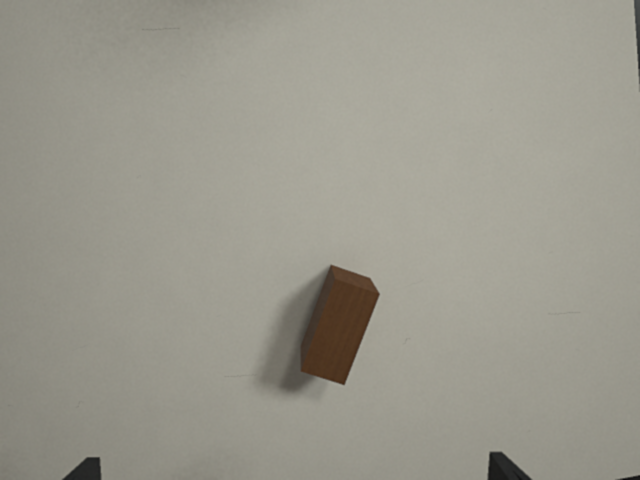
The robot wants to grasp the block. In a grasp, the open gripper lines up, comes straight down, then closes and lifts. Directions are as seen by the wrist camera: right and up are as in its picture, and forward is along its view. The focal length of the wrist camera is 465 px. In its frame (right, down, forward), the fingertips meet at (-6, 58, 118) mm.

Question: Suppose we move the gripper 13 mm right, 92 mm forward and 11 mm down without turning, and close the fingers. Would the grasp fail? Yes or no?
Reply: Yes

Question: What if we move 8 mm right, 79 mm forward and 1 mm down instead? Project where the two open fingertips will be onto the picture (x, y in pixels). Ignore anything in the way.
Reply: (209, 381) and (441, 380)

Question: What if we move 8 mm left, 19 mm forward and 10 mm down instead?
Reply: (103, 473) and (437, 468)
